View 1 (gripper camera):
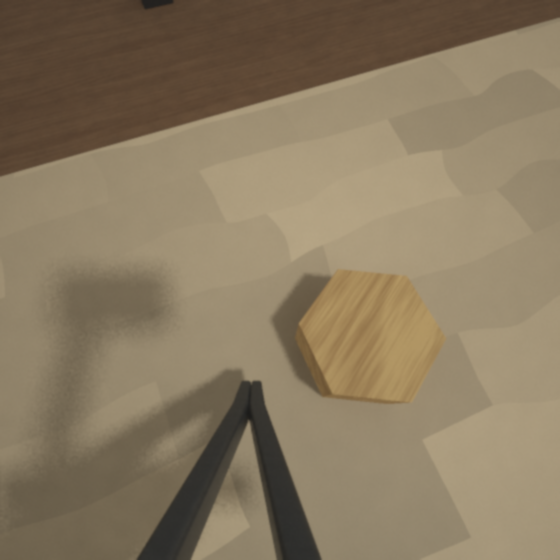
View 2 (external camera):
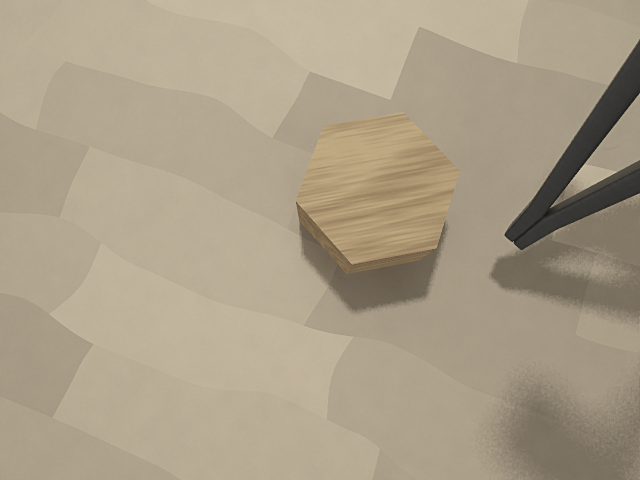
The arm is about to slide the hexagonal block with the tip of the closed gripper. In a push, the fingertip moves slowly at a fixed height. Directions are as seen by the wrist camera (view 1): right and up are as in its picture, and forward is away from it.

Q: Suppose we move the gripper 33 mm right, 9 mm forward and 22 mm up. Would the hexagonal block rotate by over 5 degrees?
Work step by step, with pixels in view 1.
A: The push goes from (251, 390) to (324, 335).
In view 1, it goes mostly right.
The center of mass is at (363, 338). Projected to the push's height, it's at (367, 335).
The push's line passes above the center of mass.
Pushing right, above the center of mass, turns it clockwise.
Answer: Yes.
